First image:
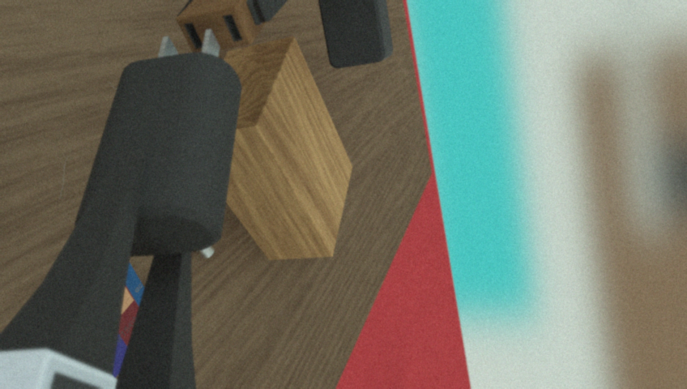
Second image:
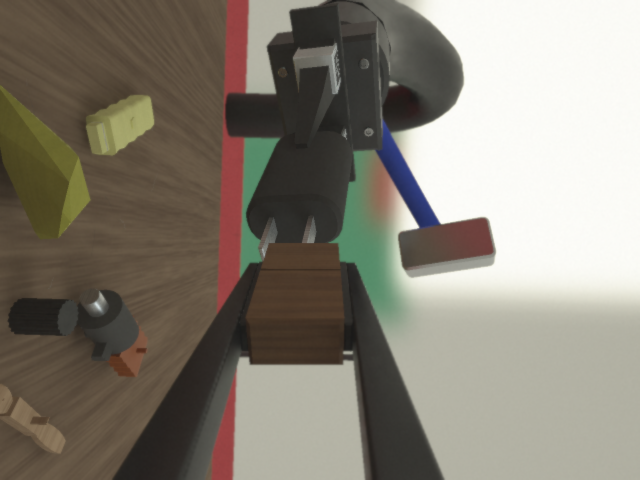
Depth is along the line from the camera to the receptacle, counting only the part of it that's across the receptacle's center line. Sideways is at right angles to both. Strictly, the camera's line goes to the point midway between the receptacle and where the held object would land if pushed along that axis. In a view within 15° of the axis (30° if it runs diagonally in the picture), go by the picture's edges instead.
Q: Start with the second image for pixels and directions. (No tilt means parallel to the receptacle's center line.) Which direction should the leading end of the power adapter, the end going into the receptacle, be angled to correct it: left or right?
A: right

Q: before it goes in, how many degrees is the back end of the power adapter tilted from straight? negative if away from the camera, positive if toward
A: +17°

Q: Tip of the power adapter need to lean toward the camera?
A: Yes

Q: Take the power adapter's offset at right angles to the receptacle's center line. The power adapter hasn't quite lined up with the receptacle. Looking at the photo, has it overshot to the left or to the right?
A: It has overshot to the left.
